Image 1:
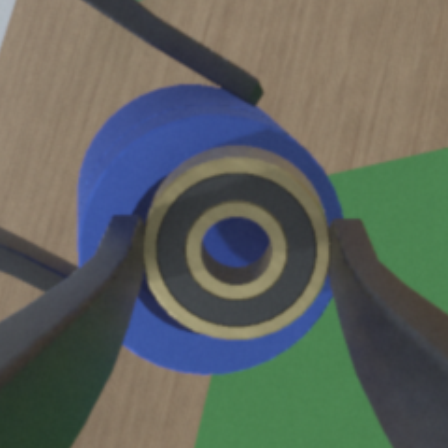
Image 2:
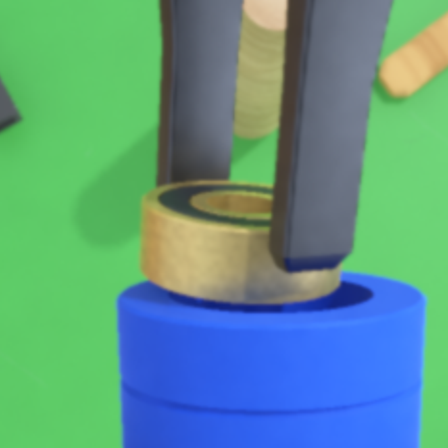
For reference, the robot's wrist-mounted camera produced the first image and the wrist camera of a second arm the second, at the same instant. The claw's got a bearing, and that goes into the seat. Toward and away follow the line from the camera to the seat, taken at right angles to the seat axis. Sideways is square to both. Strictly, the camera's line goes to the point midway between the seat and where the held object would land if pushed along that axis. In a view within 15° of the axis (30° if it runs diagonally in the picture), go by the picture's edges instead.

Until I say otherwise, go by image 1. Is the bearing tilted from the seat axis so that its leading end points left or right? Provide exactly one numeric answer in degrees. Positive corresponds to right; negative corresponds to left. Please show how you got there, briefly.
Leading end at [236, 234]
10 mm back along its center line: [236, 257]
If it were straight, that would be at [249, 256]
The difference has a component of 11.8 px left
At about 8.74 px/mm, that's 11.8 / 8.74 = 1.4 mm
Its rear end leans asin(1.4 / 10) = 8° that way, so its leading end points right
=> 8
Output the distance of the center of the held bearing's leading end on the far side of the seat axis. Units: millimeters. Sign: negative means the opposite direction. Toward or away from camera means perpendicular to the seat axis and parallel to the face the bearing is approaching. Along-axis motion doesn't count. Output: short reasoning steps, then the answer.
Image 1: leading end at [236, 234], seat at [214, 249]
Image 2: leading end at [240, 271], seat at [270, 292]
Let g be the gap along the axis, d the offset away from image 1's camera, and s the offset to the right in image 1
s ≈ 3.3 mm
In image 1 it looks -0.6 mm out along the axis: 0.3 g + 0.95 d - 0.04 s = -0.6
In image 2 it looks 2.3 mm out along the axis: 0.98 g + 0.15 d + 0.1 s = 2.3
Solving: g = 2.2 mm, d = -1.2 mm
=> -1.2
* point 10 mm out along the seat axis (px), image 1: [224, 272]
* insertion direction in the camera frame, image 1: [-0.13, -0.23, 0.96]
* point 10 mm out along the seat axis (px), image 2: [271, 200]
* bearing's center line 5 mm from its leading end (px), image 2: [243, 227]
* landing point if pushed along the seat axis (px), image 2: [240, 291]
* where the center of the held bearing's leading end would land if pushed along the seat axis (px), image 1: [234, 229]
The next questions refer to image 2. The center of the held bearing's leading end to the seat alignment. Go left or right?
right
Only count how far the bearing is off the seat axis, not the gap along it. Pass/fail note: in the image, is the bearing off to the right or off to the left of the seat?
Off to the left
